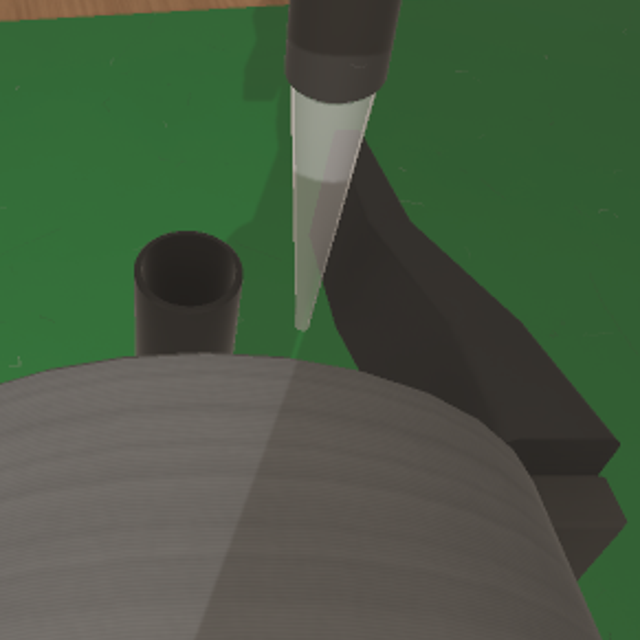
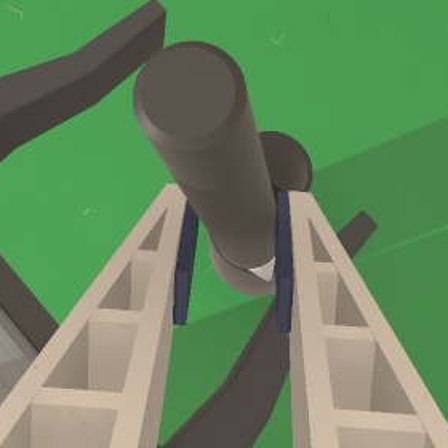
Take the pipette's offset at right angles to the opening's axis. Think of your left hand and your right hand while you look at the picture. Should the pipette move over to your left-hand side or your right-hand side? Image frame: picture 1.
It should move over to the left-hand side.
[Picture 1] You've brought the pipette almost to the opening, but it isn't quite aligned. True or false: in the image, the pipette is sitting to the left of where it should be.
False
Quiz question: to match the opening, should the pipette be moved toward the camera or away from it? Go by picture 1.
Away from it
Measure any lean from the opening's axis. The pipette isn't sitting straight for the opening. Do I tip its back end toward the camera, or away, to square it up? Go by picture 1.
Away
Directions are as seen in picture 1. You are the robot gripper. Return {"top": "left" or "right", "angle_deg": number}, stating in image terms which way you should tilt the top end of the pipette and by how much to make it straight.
{"top": "right", "angle_deg": 3}
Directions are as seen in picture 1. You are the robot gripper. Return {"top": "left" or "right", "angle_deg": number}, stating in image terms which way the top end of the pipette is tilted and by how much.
{"top": "left", "angle_deg": 3}
